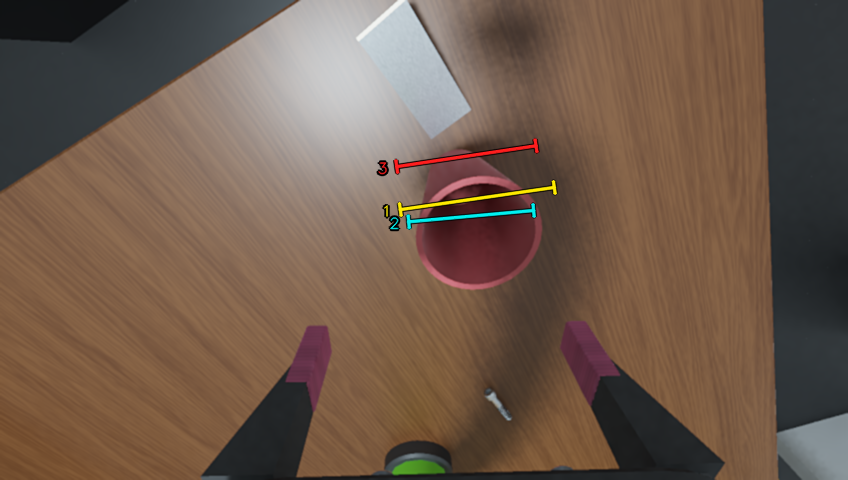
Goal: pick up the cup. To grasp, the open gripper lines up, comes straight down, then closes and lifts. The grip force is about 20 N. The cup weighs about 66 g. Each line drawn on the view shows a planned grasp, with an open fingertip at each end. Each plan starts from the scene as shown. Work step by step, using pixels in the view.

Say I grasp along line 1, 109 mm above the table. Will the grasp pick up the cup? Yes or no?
Open fingertips: (400, 209) and (554, 187)
Way in: clear.
Between the pads: nothing. They close 3 mm short of it.
Answer: No

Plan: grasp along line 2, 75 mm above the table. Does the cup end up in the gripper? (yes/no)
Open fingertips: (408, 221) and (533, 210)
Way in: clear.
The fingers overlap it by 32 mm from their tips.
Width at the pads: 68 mm
Once gripped, the pads press on it head-on.
Weight: about 66 g
Center of mass: (465, 201), 3 mm horizontally from the middle of where it's gripped
The pads can hold that.
Answer: yes
